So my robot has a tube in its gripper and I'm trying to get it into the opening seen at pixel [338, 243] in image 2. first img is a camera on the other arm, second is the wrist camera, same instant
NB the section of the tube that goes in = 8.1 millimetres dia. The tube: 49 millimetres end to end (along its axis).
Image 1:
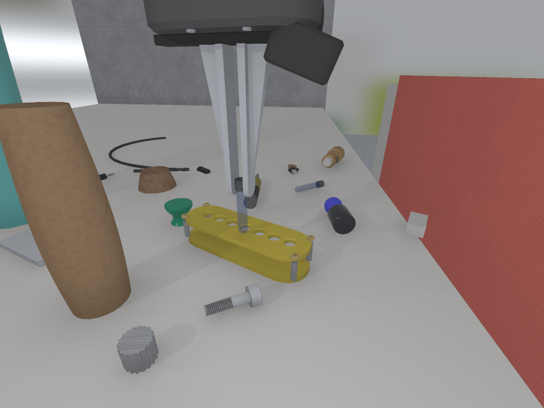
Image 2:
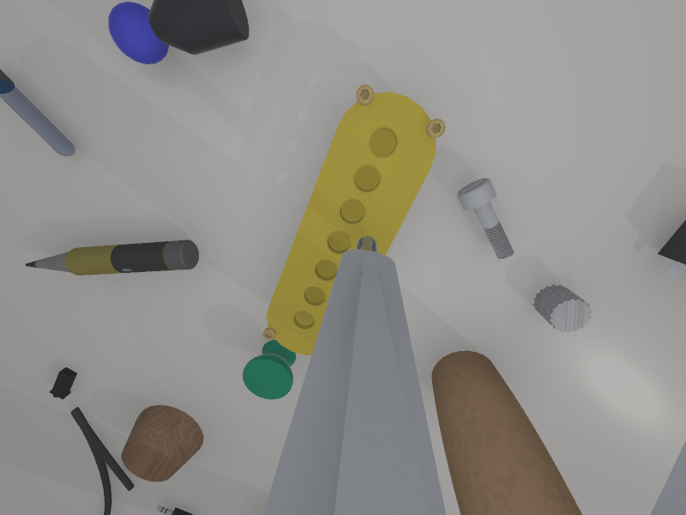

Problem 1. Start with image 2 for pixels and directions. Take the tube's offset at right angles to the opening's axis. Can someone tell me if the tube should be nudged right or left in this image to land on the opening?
It should be nudged left.
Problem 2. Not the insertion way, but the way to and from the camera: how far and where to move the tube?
4 mm farther from the camera
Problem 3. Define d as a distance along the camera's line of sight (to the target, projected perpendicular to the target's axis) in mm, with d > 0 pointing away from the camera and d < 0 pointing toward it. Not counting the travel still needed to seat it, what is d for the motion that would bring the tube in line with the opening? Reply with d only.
4
